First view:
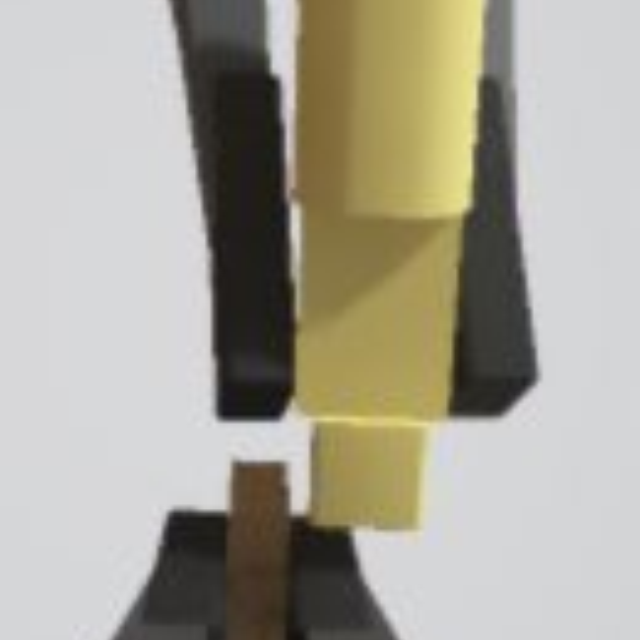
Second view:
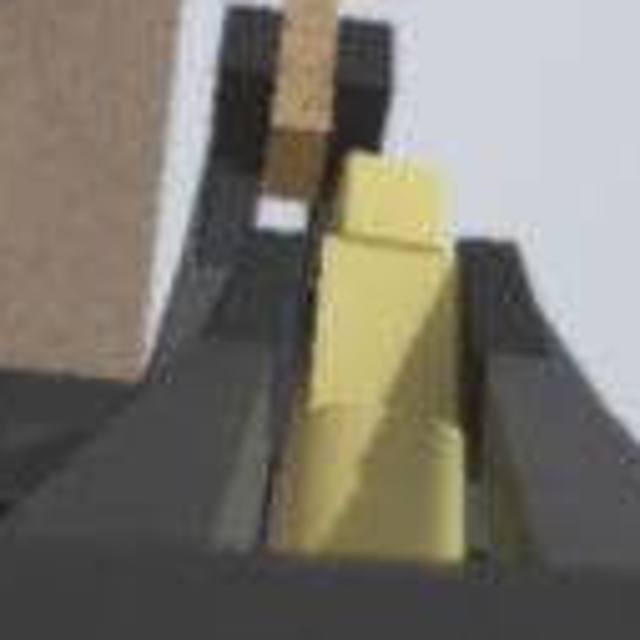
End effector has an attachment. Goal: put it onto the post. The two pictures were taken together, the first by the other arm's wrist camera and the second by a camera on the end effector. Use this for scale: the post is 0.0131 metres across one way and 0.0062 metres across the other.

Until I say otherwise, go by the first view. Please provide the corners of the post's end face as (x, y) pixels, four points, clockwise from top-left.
(231, 459), (288, 461), (290, 509), (228, 507)
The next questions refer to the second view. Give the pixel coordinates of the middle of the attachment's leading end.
(381, 205)
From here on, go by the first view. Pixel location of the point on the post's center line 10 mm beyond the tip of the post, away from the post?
(262, 391)
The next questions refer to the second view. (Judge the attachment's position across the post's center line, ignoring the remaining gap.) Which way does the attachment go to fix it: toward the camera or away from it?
Toward the camera, 4.6 mm.
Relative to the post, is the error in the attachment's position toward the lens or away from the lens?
Away from the lens
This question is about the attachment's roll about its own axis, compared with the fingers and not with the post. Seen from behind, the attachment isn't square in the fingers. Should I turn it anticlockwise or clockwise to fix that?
anticlockwise
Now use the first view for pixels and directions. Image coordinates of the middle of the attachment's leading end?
(363, 491)
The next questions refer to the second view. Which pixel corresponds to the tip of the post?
(294, 165)
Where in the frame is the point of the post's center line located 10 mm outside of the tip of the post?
(287, 236)
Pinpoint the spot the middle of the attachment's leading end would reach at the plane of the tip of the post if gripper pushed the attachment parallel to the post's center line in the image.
(381, 198)
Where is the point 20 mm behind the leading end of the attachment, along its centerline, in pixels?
(373, 360)
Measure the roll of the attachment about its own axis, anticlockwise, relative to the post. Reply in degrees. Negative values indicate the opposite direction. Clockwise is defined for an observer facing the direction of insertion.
-2.9
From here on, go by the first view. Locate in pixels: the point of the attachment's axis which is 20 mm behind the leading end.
(373, 300)
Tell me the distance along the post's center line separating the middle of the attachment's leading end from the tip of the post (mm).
1.0 mm
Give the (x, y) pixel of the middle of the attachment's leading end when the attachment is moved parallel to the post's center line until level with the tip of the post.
(362, 500)
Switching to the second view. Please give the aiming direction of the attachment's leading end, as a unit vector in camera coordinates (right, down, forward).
[0.06, -0.73, 0.68]
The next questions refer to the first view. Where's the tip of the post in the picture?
(259, 483)
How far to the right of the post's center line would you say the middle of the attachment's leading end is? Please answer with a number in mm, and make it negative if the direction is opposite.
10.7
